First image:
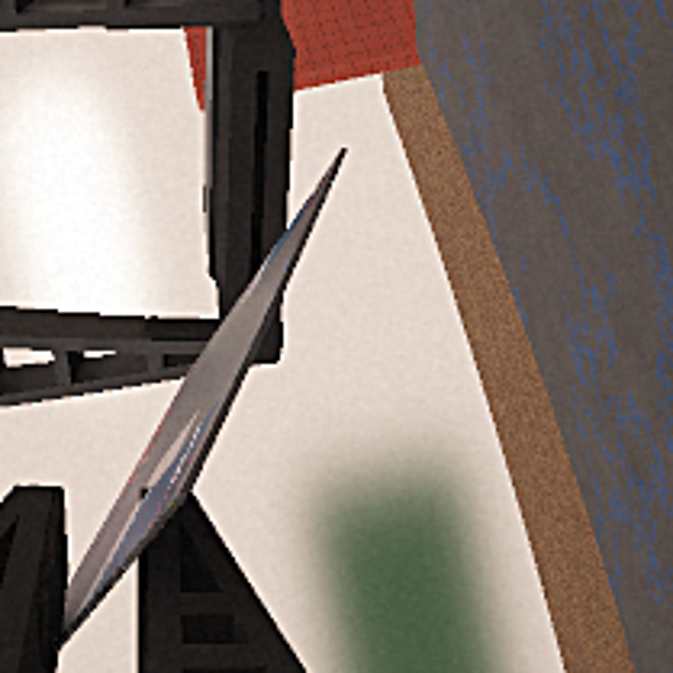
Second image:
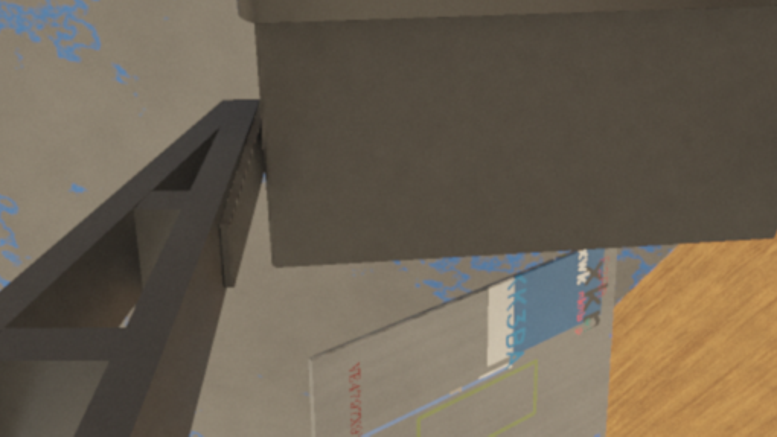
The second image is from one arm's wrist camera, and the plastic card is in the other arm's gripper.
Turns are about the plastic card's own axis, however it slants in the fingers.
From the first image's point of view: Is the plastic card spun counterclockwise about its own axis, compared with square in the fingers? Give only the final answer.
no

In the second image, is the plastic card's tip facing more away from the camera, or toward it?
toward
